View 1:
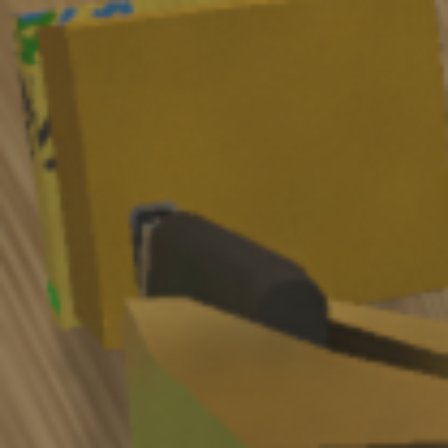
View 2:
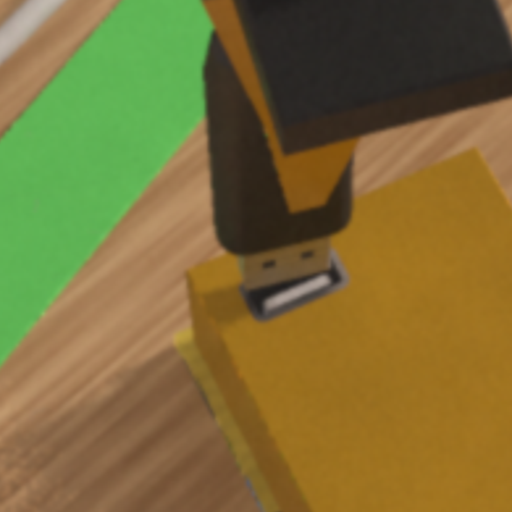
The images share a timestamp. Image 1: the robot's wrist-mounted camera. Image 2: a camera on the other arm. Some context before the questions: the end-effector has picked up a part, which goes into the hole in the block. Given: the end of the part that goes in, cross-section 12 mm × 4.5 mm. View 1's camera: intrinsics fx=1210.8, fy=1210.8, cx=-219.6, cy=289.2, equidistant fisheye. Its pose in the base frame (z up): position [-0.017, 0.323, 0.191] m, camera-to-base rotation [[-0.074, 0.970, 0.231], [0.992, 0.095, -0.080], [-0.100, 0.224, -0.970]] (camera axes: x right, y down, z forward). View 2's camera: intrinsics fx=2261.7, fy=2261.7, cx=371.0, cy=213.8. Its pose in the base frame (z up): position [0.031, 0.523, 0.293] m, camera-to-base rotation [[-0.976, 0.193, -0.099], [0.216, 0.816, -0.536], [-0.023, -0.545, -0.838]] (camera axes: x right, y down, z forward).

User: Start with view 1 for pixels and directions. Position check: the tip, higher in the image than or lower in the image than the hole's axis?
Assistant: Lower
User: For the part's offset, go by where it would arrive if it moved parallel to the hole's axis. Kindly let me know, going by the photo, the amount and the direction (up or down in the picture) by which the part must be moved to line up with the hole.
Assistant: Up, 1.1 mm
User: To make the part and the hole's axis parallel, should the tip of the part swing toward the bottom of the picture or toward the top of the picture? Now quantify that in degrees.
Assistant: 1° up
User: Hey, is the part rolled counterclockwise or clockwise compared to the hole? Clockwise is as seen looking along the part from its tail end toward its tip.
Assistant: Clockwise
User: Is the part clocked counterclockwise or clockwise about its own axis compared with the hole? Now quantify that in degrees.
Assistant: 10° clockwise
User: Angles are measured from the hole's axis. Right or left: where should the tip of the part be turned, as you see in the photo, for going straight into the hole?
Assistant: left
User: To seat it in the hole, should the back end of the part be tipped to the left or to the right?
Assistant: right
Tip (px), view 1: [155, 266]
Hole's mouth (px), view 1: [158, 254]
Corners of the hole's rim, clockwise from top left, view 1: [135, 212], [171, 207], [179, 295], [144, 301]
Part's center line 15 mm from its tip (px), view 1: [183, 287]
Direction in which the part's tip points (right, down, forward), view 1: [0.06, -0.19, 0.98]
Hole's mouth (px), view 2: [294, 284]
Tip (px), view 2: [284, 266]
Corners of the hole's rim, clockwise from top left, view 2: [244, 287], [327, 251], [344, 281], [260, 317]
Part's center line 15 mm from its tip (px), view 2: [282, 209]
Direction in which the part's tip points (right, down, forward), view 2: [-0.02, 0.52, 0.85]
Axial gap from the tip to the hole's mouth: 0.0033 m
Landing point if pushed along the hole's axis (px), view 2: [284, 278]
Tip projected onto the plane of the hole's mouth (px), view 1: [148, 262]
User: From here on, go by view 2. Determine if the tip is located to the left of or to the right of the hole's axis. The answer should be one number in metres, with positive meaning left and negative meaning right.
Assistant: 0.0013
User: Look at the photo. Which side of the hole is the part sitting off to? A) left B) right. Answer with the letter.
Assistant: A
